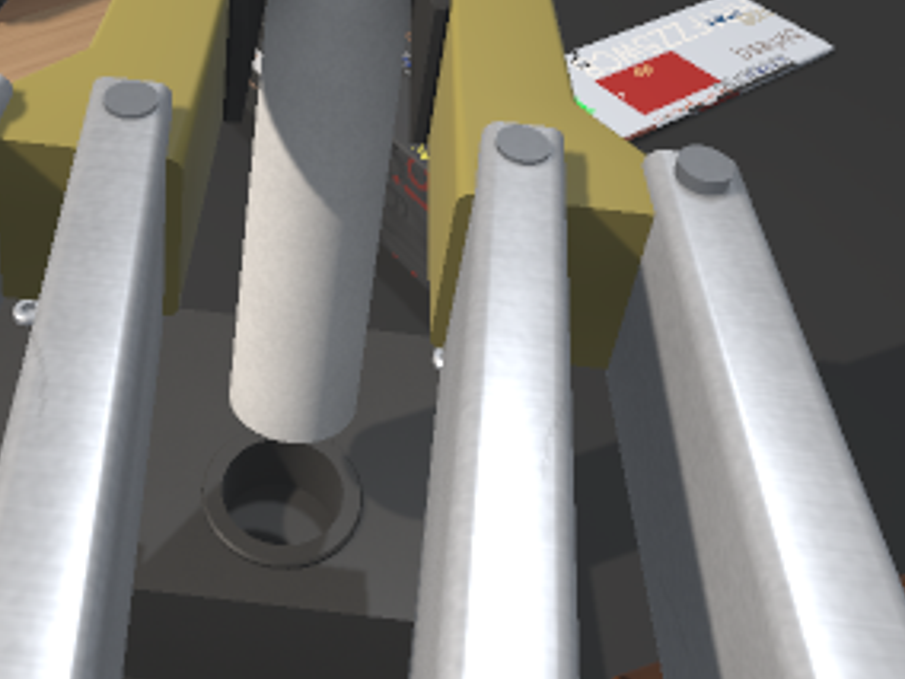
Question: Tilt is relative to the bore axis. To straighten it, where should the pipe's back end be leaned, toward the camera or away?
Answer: It should be leaned toward the camera.
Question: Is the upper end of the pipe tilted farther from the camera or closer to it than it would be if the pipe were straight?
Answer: farther
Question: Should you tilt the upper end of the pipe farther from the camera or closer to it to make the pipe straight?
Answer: closer
